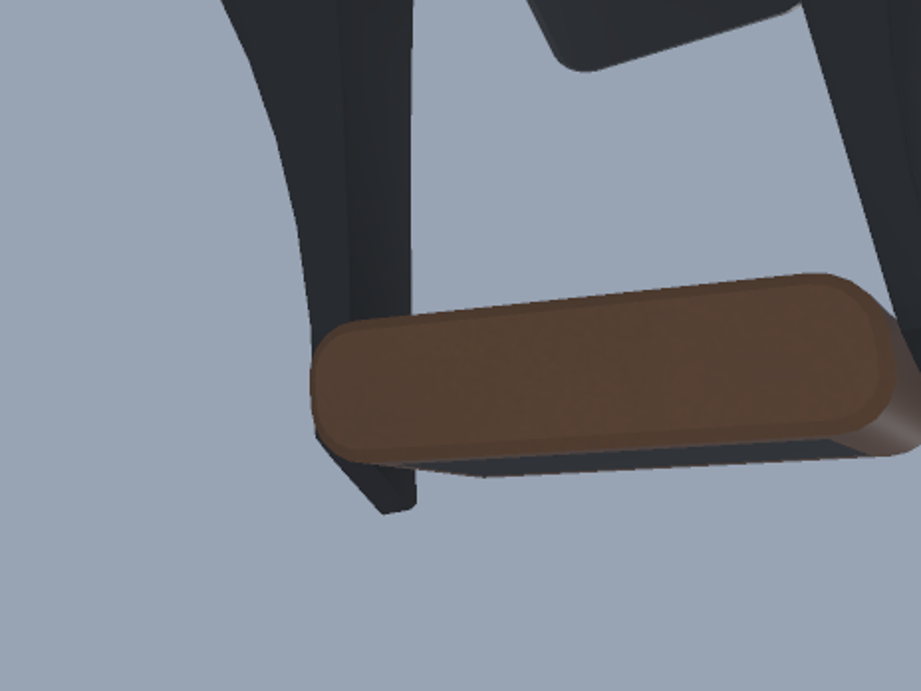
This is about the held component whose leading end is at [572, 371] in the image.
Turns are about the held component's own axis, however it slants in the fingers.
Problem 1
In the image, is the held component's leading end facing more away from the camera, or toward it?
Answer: toward

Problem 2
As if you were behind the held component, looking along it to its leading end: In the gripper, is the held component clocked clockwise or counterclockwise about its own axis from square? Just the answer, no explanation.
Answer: counterclockwise

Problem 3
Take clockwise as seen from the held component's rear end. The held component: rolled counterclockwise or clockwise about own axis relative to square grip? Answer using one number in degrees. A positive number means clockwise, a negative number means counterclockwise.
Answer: -8
